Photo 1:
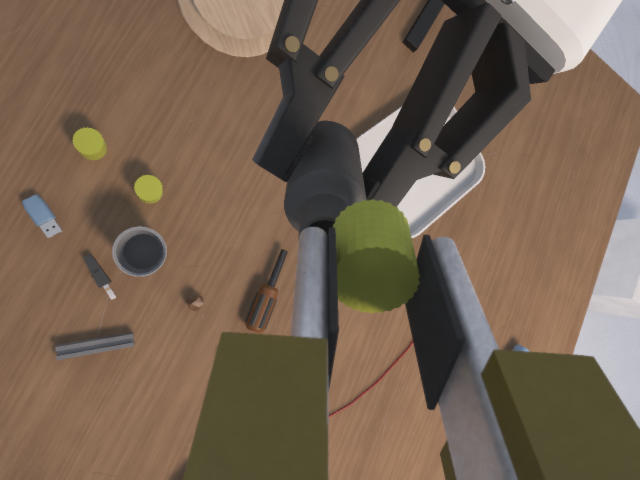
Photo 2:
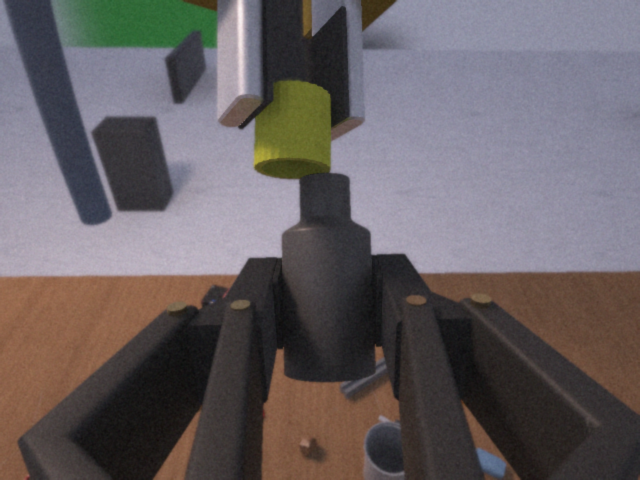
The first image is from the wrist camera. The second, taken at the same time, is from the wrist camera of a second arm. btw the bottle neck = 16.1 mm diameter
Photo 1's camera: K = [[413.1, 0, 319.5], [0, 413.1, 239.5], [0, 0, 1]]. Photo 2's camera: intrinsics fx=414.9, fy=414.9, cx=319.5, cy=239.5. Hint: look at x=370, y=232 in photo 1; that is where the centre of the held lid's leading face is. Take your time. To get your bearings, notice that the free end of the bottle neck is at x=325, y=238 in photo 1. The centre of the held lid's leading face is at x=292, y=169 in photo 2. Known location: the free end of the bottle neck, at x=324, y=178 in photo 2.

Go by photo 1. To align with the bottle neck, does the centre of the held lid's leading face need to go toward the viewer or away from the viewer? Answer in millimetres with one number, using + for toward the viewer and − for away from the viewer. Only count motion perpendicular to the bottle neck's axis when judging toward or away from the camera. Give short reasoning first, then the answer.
Photo 1: leading end at x=370, y=232, bottle neck at x=325, y=238
Photo 2: leading end at x=292, y=169, bottle neck at x=324, y=178
Let g be the gap along the axis, d the offset away from photo 1's camera, and s the offset to the right in photo 1
s ≈ 13.6 mm
In photo 1 it looks -1.8 mm out along the axis: 0.6 g + 0.8 d - 0.07 s = -1.8
In photo 2 it looks 3.0 mm out along the axis: 0.97 g - 0.18 d + 0.16 s = 3.0
Solving: g = 0.6 mm, d = -1.5 mm
So: -1.5
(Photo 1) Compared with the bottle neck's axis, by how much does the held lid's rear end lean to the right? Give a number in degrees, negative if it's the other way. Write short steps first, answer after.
Leading end at x=370, y=232
20 mm back along its center line: x=374, y=277
If it were straight, that would be at x=377, y=277
The difference has a component of 3.0 px to the left
At about 3.91 px/mm, that's 3.0 / 3.91 = 0.8 mm
Its rear end leans asin(0.8 / 20) = 2° that way, so its leading end points to the right
So: -2
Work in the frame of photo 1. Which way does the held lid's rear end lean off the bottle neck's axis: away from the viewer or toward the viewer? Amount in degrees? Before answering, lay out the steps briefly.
If it were straight, the held lid would be seen about 36° from end-on
It's seen about 36° from end-on
Its rear end leans 36 - 36 = 0°
So: 0°
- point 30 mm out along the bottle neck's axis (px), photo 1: x=324, y=311
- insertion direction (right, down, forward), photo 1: [0.01, -0.60, 0.80]
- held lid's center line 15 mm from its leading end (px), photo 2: x=293, y=120
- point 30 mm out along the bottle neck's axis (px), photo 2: x=321, y=88
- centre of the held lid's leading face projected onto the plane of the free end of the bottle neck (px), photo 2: x=292, y=171
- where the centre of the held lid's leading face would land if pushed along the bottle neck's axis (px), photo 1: x=370, y=231
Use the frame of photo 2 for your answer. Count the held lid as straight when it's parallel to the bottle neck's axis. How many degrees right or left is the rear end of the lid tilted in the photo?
2° right.
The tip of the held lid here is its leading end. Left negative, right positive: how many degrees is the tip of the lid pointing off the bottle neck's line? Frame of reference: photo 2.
-2°
